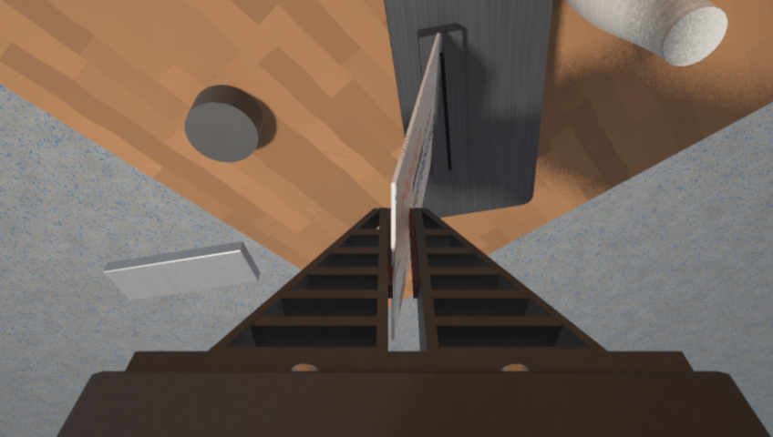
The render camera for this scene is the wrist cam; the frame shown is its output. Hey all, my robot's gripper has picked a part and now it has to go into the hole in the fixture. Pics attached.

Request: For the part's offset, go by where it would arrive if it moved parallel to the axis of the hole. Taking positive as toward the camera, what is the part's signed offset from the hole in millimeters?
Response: +11.3 mm

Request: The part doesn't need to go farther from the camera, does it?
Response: Yes, it does.
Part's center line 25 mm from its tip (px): (425,140)
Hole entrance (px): (446,117)
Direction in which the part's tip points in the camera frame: [0.19, -0.65, 0.74]

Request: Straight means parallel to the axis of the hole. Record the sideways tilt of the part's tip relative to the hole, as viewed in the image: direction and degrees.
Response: Right, 13°

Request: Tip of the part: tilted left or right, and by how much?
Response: Right by 13°
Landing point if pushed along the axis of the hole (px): (430,96)

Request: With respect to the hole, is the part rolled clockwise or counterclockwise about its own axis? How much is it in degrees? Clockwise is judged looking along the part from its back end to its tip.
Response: Clockwise, 8°
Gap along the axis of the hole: 0.71 cm
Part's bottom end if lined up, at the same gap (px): (449,127)
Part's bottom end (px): (433,106)

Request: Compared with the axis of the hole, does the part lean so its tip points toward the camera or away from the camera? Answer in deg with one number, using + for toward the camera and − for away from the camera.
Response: -7

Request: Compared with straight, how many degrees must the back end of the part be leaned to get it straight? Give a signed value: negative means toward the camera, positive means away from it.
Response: +7°
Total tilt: 15°
